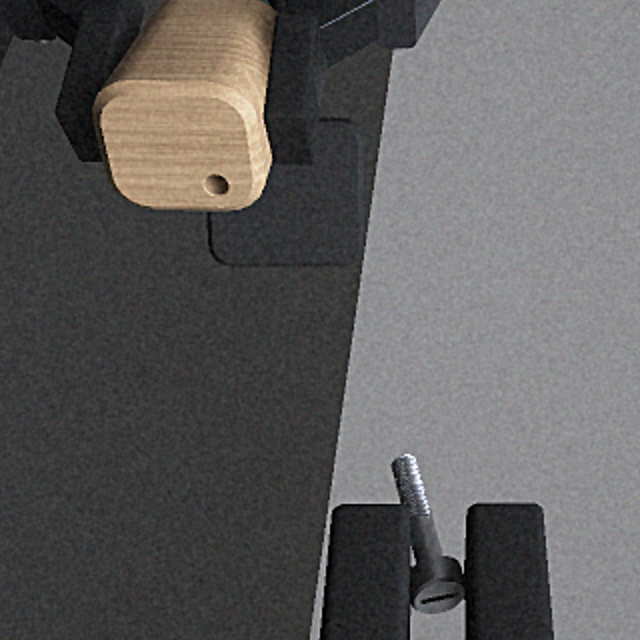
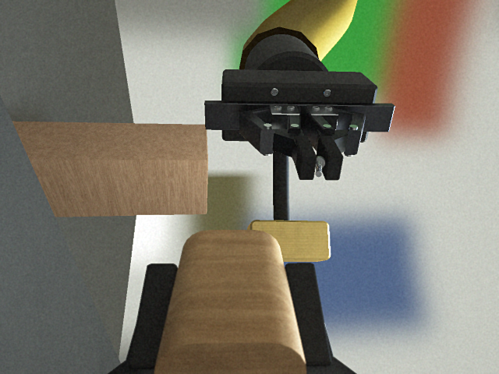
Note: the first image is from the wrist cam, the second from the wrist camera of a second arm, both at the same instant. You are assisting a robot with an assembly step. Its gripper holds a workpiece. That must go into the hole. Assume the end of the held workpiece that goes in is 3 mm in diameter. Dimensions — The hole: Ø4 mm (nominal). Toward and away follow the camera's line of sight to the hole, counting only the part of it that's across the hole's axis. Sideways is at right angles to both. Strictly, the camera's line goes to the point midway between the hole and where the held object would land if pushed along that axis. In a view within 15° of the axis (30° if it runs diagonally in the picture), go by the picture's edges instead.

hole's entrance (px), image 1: (216, 185)
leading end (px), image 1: (403, 463)
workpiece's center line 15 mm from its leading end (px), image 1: (433, 571)
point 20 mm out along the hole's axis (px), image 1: (191, 250)
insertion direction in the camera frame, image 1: [-0.05, -0.60, 0.80]
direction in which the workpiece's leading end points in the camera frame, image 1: [-0.27, -0.60, 0.75]
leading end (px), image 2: (318, 174)
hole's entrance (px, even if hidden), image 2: (250, 246)
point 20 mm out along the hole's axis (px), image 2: (248, 213)
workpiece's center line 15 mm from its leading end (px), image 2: (319, 163)
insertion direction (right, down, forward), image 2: [0.04, 0.39, -0.92]
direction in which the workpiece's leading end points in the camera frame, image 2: [-0.19, 0.39, -0.90]
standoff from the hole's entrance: 69 mm
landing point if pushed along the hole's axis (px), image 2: (370, 259)
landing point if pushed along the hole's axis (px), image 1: (417, 165)
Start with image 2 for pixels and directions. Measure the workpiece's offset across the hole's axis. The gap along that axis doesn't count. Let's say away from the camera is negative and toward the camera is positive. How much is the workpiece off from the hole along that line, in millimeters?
-17 mm
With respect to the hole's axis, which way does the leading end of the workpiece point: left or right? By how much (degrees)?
left, 13 degrees
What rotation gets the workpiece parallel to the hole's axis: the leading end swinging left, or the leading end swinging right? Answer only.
right
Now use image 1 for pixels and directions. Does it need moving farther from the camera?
Yes.
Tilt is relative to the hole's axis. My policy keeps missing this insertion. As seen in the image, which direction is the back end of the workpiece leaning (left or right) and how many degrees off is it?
Right, 13 degrees
